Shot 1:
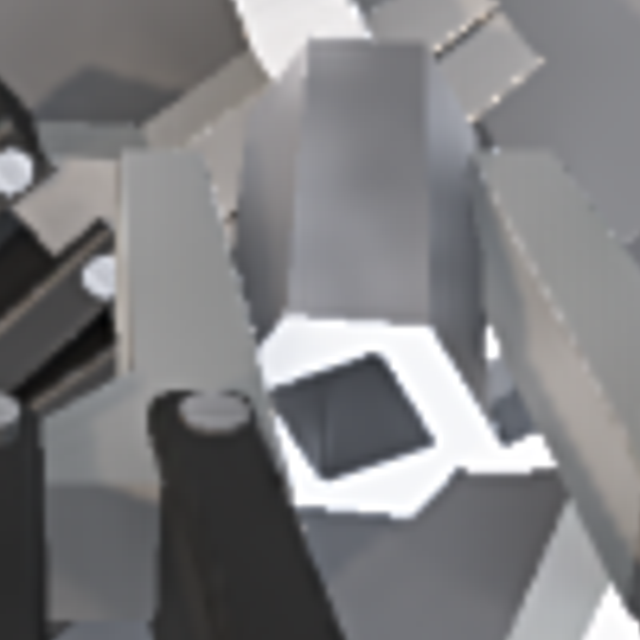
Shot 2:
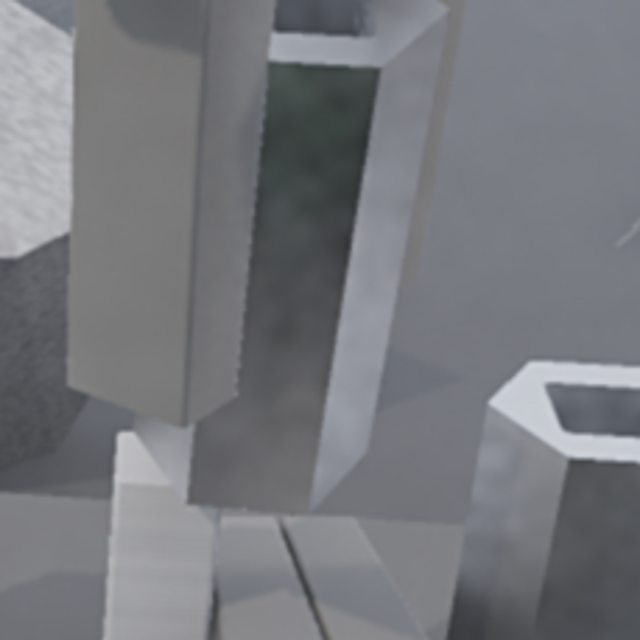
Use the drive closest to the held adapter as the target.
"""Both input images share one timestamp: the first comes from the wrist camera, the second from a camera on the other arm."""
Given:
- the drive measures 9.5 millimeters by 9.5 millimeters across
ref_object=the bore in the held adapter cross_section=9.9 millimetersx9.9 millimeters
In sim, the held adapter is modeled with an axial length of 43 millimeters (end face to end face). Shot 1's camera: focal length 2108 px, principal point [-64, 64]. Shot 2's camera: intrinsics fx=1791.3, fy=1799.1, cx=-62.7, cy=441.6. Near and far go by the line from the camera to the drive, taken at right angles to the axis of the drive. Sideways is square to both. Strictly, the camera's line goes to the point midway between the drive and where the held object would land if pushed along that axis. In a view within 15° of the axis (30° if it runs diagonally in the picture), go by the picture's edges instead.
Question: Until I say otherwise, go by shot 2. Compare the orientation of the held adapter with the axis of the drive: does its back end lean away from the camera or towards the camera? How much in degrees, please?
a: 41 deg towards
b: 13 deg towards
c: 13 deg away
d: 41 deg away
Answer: b
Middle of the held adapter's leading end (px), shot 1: [360, 122]
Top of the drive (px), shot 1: [319, 57]
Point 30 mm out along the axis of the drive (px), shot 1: [383, 204]
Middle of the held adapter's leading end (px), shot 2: [248, 443]
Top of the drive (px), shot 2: [169, 459]
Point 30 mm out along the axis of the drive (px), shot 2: [196, 137]
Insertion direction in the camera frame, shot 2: [-0.01, 0.88, 0.48]
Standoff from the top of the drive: 2.1 mm
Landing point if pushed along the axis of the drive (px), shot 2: [246, 464]
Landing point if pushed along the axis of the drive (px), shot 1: [356, 113]
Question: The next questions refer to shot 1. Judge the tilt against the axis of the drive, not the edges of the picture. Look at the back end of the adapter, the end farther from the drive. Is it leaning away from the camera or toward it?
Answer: Away
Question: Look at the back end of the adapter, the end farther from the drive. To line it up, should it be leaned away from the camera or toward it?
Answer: Toward it
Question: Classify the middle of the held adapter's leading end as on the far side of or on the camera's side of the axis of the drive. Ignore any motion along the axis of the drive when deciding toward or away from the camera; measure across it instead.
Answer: Far side
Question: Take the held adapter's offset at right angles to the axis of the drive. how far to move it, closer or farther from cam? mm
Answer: closer, 6.8 mm
